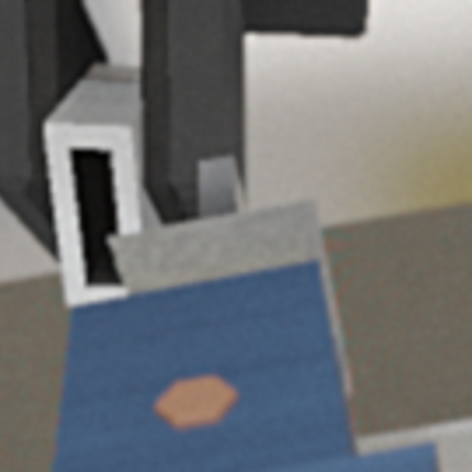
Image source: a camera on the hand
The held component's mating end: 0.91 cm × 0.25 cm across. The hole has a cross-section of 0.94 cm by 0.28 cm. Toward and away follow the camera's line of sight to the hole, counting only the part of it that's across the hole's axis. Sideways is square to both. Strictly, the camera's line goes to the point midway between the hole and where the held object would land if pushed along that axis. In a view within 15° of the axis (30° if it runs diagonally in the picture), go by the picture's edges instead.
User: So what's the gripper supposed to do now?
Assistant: Swing the held component's back end 9° left and 5° closer to the camera, pivoting on its tip. Roll it 10° clockwise, as seen from its back end. Shift the held component 8.4 mm left and 5.0 mm farther from the camera. Then slide it straight in.
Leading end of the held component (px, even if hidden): [231, 219]
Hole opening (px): [98, 220]
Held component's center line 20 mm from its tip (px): [239, 359]
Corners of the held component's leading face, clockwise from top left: [200, 162], [233, 156], [260, 273], [229, 279]
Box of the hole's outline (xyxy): [70, 149, 124, 286]
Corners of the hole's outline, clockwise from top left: [70, 149], [110, 150], [124, 286], [86, 285]

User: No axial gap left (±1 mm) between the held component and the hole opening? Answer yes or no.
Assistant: Yes
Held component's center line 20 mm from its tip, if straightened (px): [206, 310]
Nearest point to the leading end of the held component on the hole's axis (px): [96, 223]
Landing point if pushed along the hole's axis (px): [232, 216]
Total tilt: 10°
